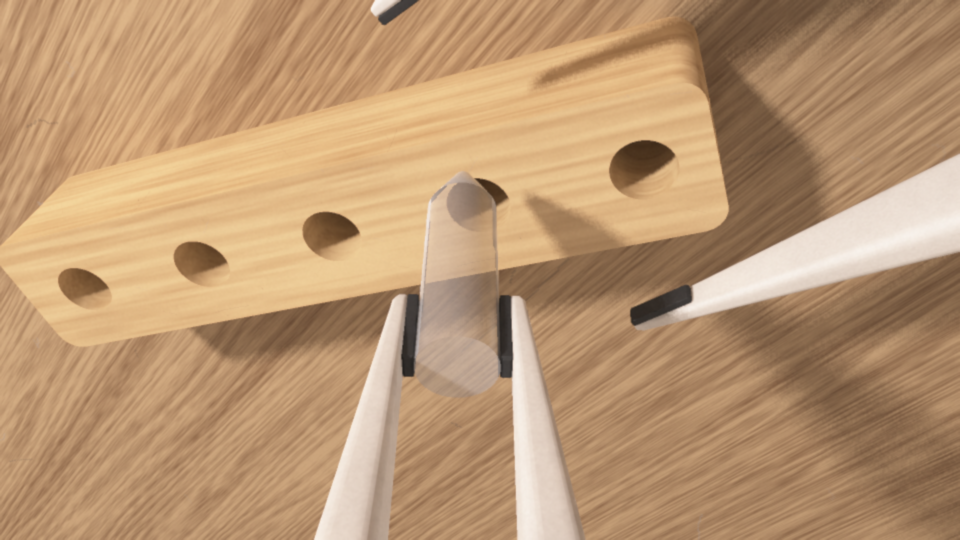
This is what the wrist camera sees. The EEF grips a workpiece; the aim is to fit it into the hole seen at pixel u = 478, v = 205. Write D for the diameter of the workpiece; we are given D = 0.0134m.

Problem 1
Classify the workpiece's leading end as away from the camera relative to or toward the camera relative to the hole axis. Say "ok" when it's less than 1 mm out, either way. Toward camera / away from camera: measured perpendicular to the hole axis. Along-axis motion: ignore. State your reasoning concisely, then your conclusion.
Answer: Tip at (463, 178), hole at (478, 205)
Gap along the axis ≈ 13.6 mm
Pushed straight in, it lands at (472, 145)
Its miss has a component of 57.0 px toward the camera
Scale that way ≈ 3.77 px/mm
Offset = 57.0 / 3.77 = 15.1 mm
So: Toward
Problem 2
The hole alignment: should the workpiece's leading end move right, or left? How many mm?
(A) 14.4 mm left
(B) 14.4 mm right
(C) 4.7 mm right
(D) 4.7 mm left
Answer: C
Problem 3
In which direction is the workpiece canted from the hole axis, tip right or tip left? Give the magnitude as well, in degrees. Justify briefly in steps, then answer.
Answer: Tip at (463, 178)
50 mm back along its center line: (457, 348)
If it were straight, that would be at (414, 345)
The difference has a component of 42.5 px right
At about 6.32 px/mm, that's 42.5 / 6.32 = 6.7 mm
Its rear end leans asin(6.7 / 50) = 8° that way, so its tip points left
So: Left, 8 deg
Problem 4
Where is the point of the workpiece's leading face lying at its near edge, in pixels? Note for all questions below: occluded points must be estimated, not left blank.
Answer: (464, 171)
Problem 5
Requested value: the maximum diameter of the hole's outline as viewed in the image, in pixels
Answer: 65 px
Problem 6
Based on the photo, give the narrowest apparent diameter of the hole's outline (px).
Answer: 53 px
